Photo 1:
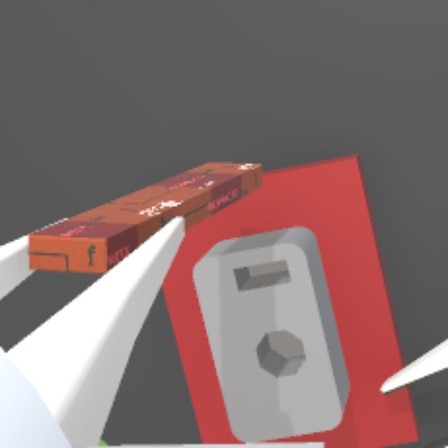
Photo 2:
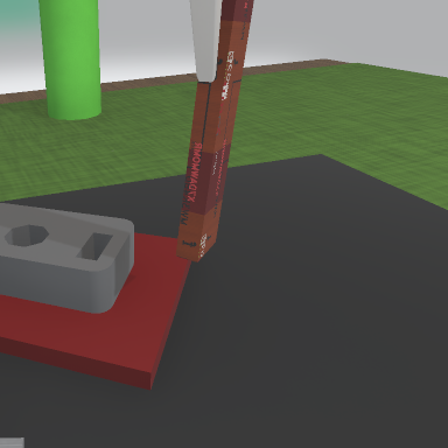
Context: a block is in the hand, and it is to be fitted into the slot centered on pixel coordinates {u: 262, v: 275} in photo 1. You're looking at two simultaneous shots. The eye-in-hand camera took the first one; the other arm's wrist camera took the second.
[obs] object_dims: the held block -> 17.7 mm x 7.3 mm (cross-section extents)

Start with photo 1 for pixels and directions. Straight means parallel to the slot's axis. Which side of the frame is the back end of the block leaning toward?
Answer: Left
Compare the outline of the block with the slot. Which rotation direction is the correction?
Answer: Counterclockwise
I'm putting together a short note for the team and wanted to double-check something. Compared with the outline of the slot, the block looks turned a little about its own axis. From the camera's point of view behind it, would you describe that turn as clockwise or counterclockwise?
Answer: Clockwise
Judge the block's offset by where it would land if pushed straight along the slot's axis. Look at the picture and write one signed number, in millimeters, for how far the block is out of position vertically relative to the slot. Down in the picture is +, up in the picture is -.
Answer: -35.8 mm
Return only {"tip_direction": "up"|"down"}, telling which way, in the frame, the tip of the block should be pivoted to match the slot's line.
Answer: {"tip_direction": "up"}
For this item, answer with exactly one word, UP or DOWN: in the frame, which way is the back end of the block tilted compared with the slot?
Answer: UP
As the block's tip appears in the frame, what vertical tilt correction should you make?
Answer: Tip tilted up
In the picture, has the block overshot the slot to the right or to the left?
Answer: It has overshot to the left.
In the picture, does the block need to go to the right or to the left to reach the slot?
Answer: It needs to go to the right.
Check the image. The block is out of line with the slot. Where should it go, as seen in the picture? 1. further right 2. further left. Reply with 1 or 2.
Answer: 1
